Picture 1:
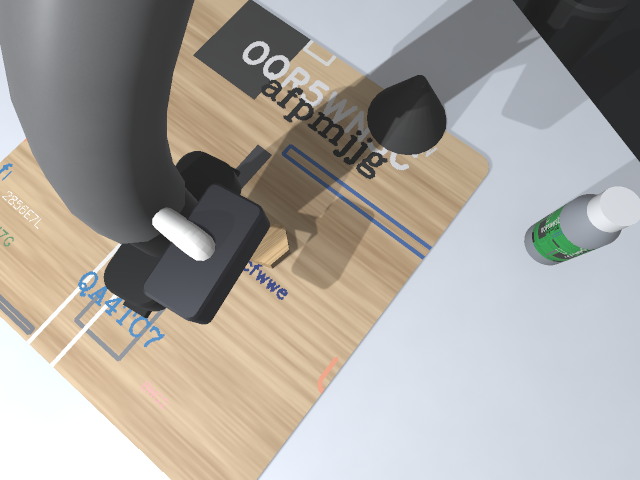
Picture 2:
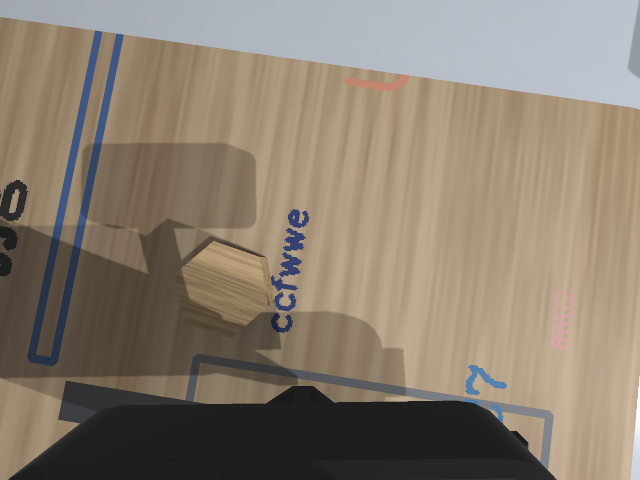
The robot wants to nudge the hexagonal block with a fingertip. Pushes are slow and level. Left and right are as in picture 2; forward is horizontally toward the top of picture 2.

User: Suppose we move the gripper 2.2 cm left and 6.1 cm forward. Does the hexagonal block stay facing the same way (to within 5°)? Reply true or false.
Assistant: false
